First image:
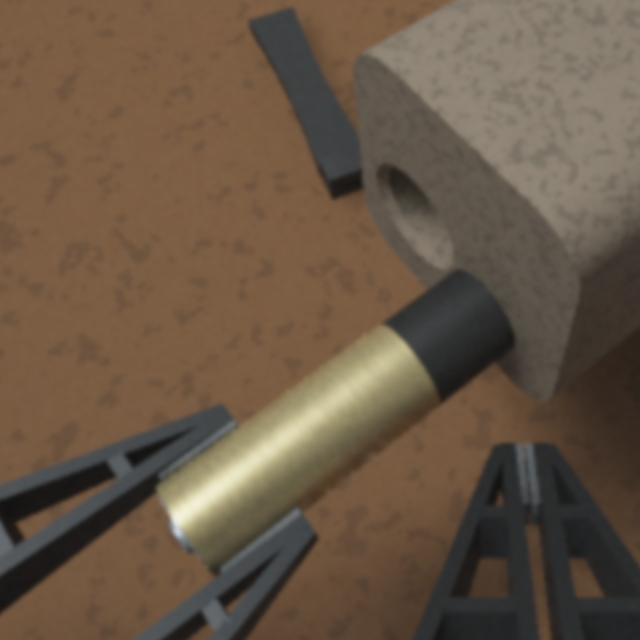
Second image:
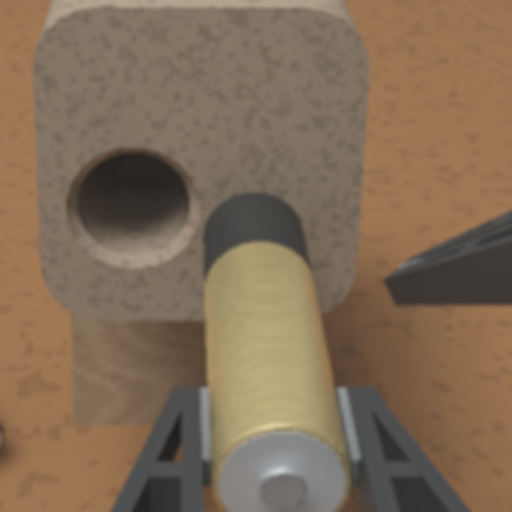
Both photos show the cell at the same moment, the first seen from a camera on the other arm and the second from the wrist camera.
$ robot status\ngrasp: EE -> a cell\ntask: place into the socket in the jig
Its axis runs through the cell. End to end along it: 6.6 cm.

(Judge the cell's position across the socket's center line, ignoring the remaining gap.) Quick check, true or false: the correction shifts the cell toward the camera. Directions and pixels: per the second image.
True

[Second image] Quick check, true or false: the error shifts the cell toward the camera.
False

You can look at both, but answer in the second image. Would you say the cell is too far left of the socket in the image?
No

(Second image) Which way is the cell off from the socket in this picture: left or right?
right
